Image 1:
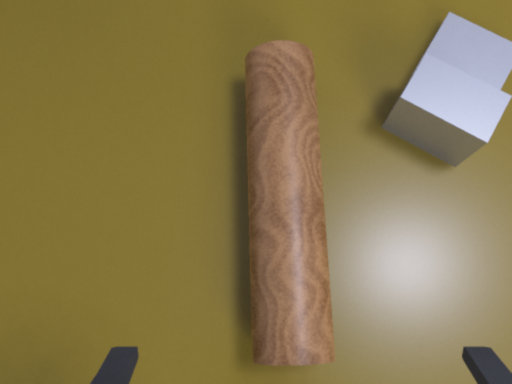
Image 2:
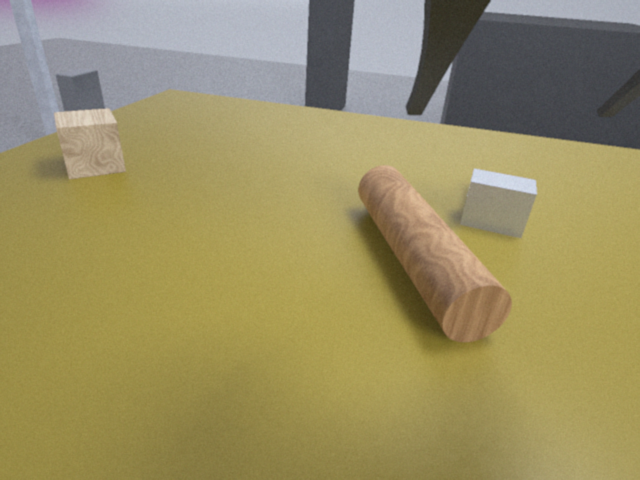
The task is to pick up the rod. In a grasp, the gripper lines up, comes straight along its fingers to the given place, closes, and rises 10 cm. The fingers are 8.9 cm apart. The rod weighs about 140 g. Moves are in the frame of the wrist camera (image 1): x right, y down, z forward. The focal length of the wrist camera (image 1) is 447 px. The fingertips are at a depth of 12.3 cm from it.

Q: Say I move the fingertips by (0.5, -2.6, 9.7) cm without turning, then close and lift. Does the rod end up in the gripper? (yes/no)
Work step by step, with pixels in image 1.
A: Open fingertips: (200, 228) and (382, 227)
Their height above the table: 4.4 cm
Way in: clear.
Between the pads: nothing. They close 0.2 cm short of it.
Answer: no
